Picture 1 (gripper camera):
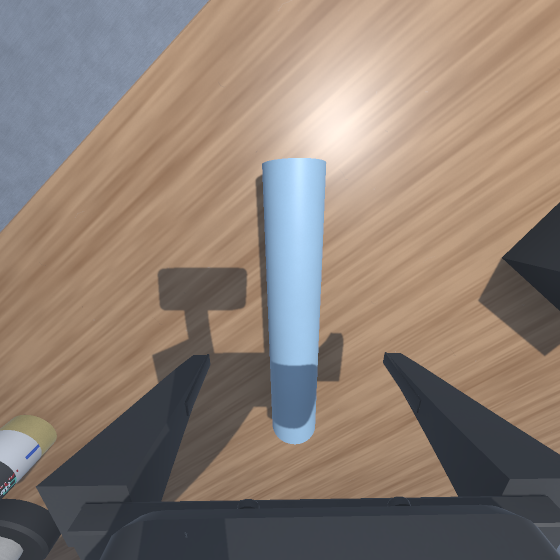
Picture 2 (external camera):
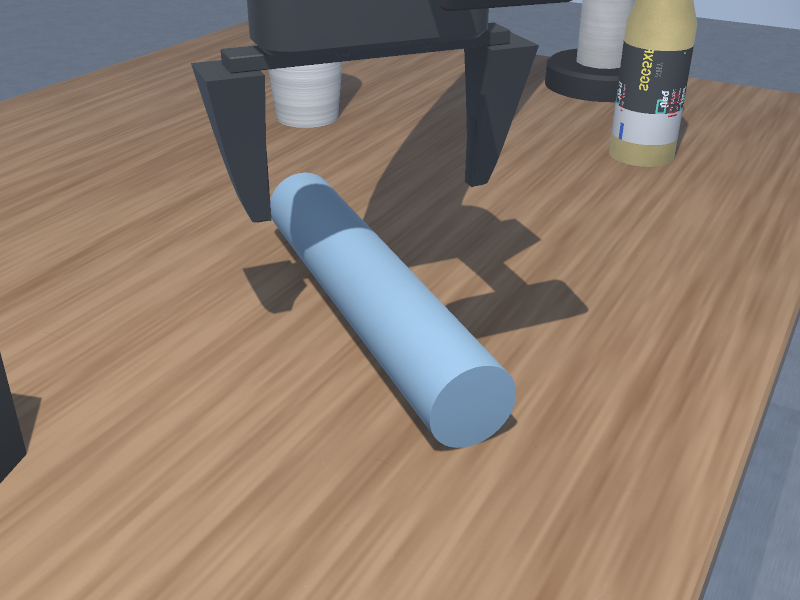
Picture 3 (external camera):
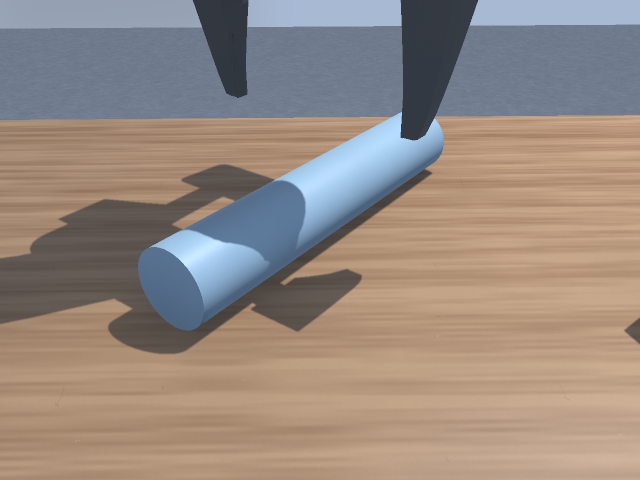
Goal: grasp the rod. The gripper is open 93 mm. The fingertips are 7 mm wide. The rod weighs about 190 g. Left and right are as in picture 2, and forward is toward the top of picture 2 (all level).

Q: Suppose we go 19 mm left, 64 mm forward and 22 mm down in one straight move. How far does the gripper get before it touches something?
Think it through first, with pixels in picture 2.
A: Path of the gripper's tip: (372, 200) to (338, 188)
Height above the table: 61 mm to 39 mm
Nothing is in the way.
Answer: All the way
